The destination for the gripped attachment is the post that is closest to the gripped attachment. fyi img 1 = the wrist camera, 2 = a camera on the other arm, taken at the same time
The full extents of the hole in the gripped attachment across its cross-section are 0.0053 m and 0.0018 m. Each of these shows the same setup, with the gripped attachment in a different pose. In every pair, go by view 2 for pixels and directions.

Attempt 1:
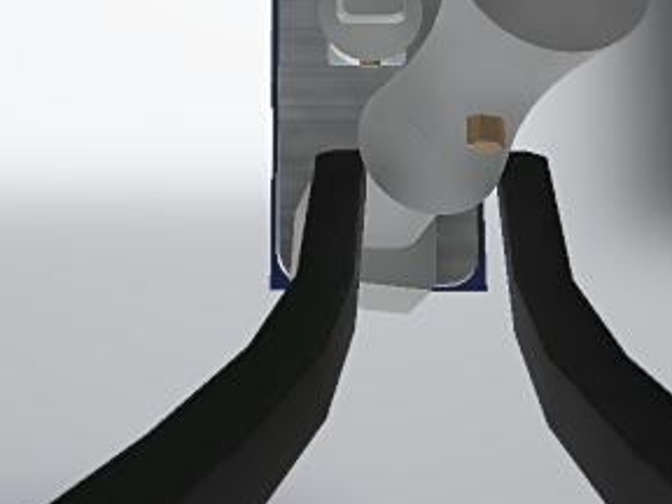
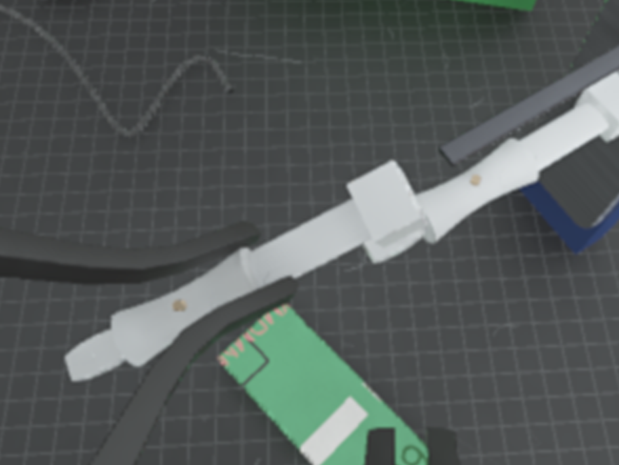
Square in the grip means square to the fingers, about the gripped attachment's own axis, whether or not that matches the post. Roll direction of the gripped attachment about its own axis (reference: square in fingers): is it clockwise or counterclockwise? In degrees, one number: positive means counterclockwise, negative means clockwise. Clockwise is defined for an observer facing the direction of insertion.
-2
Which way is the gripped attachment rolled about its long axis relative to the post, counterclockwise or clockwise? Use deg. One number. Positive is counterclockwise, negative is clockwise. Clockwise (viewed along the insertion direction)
-5
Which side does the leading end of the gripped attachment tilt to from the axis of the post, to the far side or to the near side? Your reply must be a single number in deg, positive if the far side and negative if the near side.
-24

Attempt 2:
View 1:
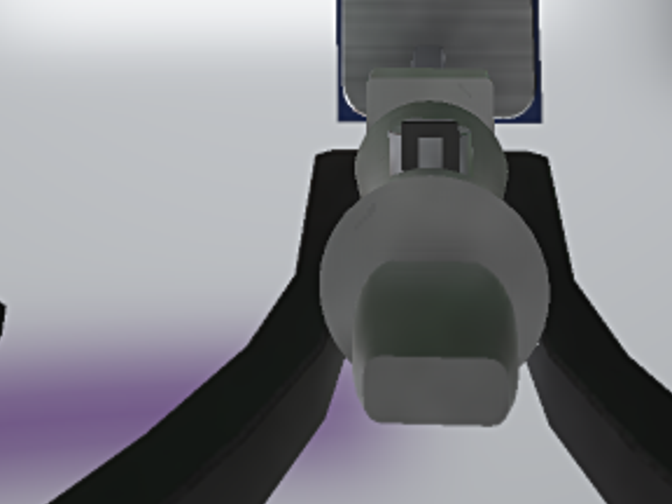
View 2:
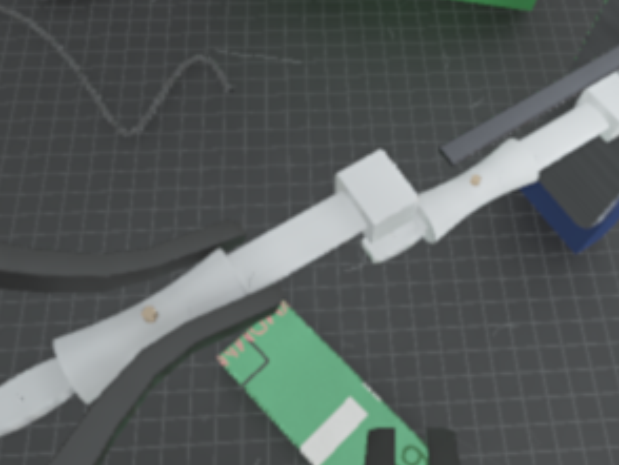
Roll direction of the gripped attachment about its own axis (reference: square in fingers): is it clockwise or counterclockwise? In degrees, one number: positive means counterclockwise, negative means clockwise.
0
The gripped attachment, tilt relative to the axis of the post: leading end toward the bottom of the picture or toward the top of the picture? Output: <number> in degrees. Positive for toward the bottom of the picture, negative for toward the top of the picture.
0
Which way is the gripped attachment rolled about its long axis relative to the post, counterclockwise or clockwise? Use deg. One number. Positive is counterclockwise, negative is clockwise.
0
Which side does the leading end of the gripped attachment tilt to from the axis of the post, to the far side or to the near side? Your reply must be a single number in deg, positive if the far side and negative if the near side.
0

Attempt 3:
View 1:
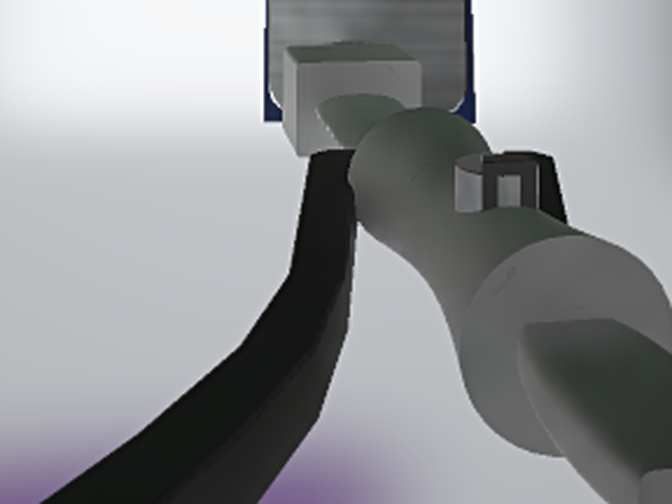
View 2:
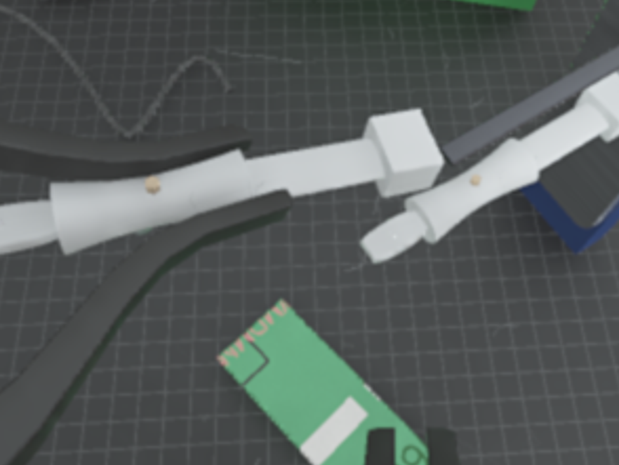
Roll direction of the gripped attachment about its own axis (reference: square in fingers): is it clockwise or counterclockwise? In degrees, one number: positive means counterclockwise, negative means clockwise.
-1
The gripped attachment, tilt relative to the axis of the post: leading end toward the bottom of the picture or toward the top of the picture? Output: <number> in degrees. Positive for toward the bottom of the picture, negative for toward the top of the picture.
17
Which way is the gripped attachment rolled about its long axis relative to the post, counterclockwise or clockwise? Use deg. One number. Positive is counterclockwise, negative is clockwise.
0

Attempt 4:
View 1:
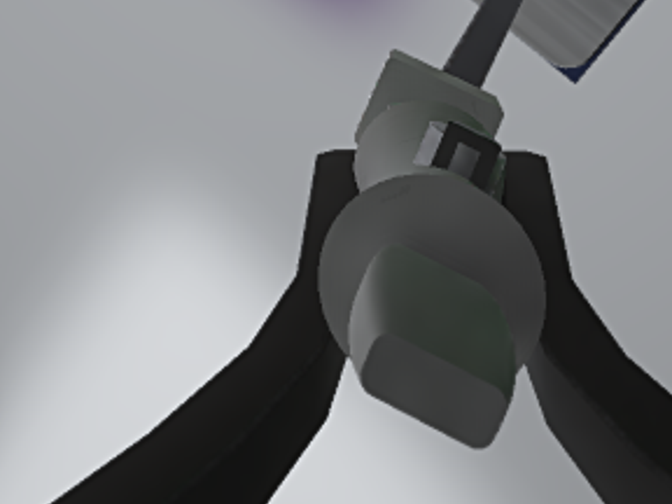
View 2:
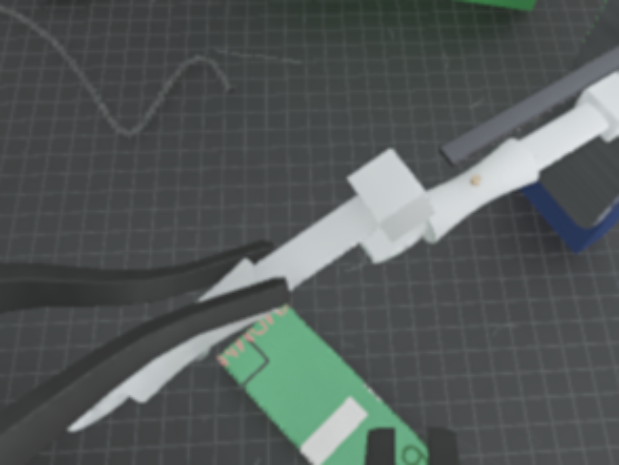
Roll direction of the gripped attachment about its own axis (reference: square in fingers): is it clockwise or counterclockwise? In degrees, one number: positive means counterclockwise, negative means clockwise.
-25
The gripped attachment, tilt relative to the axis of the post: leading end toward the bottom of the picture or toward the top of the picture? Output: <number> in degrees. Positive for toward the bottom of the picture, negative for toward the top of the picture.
-4
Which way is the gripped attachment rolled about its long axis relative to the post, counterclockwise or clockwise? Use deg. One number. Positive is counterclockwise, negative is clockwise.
14
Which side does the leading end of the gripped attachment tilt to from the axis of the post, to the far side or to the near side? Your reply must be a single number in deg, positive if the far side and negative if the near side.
-16
